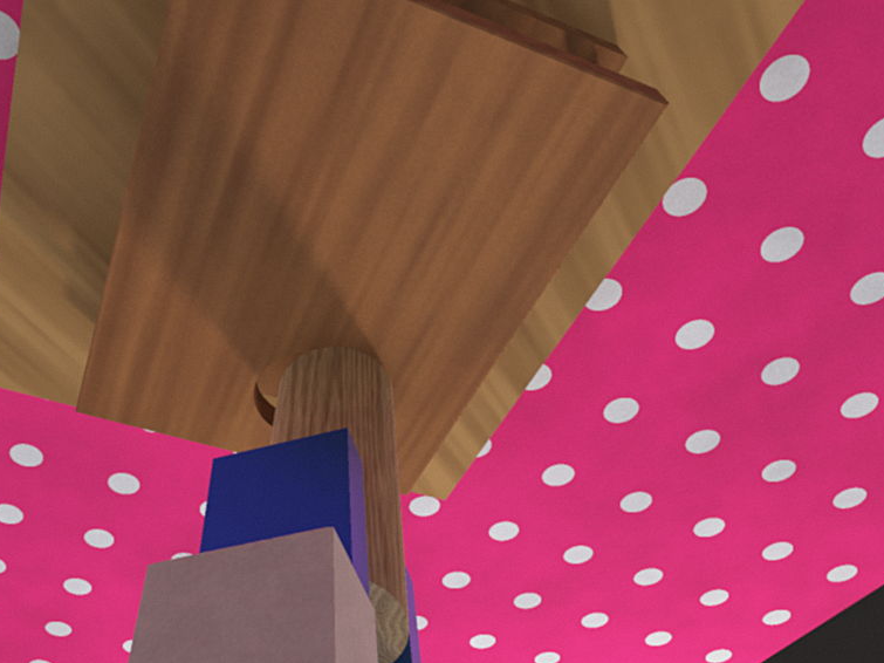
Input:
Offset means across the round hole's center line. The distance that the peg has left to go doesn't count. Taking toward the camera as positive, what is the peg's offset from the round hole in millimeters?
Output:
2 mm
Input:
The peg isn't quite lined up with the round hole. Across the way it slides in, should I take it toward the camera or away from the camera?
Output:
away
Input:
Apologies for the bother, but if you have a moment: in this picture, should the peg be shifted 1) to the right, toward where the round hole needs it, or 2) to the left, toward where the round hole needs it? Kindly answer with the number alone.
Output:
2
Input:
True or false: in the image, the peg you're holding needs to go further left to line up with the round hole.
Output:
True
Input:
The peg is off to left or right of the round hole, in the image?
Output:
Right
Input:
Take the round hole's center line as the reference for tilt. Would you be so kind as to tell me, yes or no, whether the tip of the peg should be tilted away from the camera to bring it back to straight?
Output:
No
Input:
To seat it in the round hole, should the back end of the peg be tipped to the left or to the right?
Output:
right
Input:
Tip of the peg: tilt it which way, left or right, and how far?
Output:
2° to the left
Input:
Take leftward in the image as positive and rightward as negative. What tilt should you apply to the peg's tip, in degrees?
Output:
2°
